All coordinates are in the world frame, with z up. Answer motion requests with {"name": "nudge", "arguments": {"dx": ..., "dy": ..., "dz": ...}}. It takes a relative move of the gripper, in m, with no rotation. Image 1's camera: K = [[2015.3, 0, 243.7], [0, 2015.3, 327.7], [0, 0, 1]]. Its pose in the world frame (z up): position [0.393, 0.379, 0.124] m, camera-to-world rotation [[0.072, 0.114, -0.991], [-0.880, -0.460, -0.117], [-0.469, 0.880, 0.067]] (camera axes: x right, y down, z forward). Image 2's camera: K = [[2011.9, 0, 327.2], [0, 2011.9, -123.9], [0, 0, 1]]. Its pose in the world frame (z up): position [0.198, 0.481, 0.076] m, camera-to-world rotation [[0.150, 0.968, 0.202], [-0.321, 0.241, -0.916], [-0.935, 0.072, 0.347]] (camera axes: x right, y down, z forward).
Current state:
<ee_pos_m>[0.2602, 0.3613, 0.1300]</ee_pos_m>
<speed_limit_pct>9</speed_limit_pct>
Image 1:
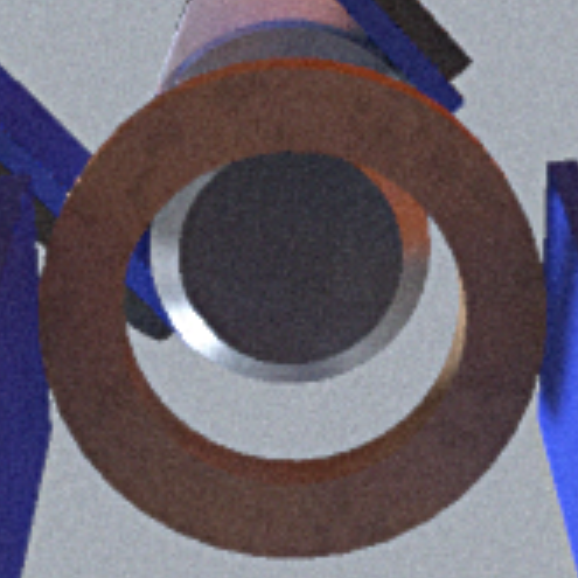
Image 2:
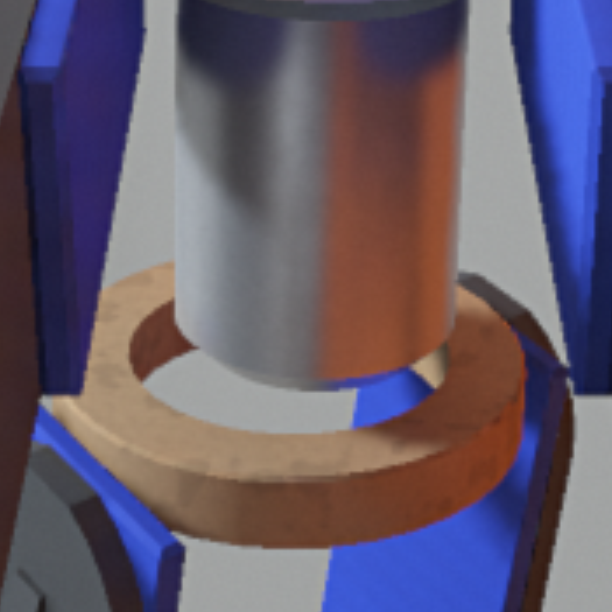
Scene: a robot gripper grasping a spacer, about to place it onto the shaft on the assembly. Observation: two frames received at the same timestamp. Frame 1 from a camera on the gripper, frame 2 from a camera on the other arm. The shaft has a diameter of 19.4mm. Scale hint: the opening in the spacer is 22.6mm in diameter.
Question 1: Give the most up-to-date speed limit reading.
9%
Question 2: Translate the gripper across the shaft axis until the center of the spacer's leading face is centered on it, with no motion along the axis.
{"name": "nudge", "arguments": {"dx": 0.0004, "dy": 0.0013, "dz": -0.0022}}
